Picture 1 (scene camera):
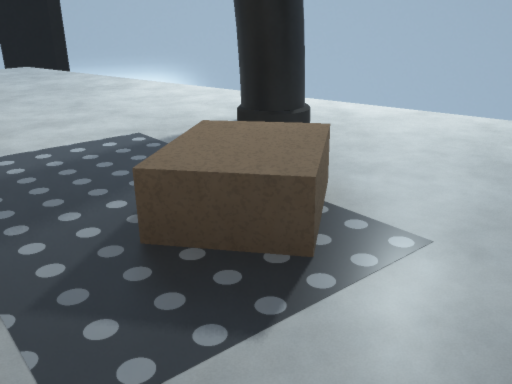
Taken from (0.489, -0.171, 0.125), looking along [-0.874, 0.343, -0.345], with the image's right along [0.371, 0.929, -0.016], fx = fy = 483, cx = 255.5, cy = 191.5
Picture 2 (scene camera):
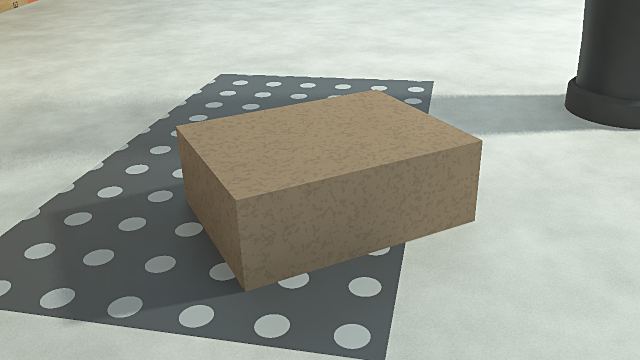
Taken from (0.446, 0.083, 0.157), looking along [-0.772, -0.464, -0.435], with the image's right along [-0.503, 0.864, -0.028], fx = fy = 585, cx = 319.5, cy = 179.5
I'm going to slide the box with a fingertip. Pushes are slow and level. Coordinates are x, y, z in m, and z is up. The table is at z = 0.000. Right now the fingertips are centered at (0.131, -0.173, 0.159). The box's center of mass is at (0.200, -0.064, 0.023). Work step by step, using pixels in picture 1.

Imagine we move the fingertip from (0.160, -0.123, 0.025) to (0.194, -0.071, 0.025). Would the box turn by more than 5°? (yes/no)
Center of mass: (247, 175)
Path: (149, 167) to (234, 171)
Looking along the push, its line passes 0.001 m left of the center of mass.
That leaves almost no lever to turn it.
Answer: no
